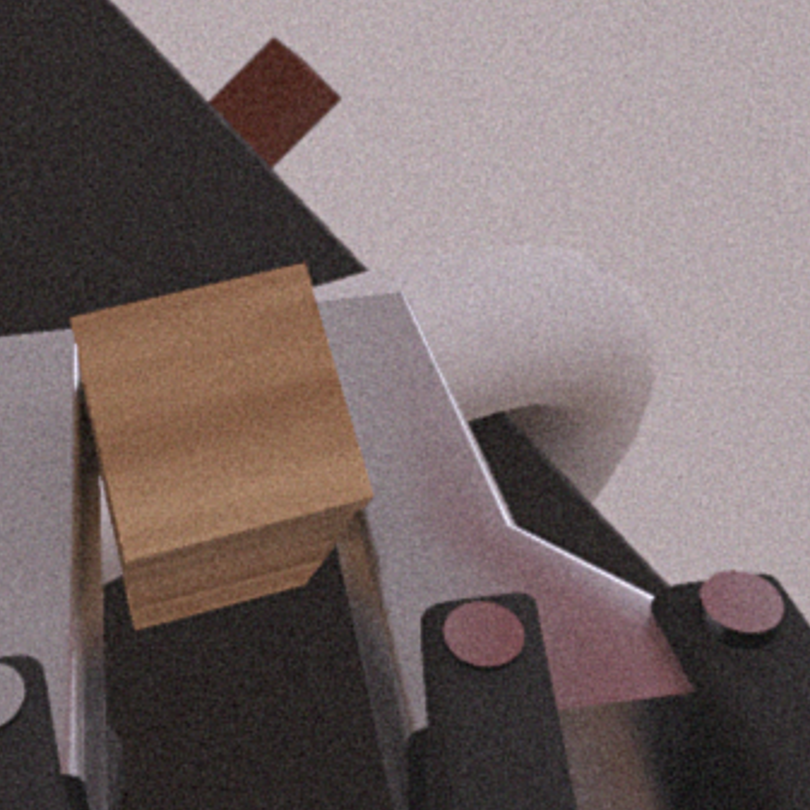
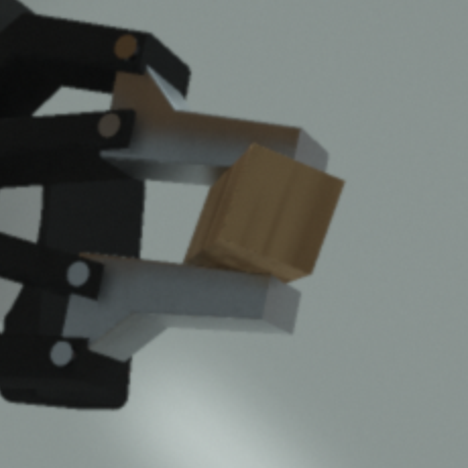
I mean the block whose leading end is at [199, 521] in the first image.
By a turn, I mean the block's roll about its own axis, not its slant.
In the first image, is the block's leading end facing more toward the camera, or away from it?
Away

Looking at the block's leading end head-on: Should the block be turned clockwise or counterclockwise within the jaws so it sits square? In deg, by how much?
Counterclockwise, 8.0°

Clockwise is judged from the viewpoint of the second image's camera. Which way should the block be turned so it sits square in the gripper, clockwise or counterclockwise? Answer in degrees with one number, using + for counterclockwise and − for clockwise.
8.0

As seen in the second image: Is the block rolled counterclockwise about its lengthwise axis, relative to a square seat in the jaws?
No

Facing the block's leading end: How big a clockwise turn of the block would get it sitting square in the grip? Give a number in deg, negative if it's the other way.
-8.0
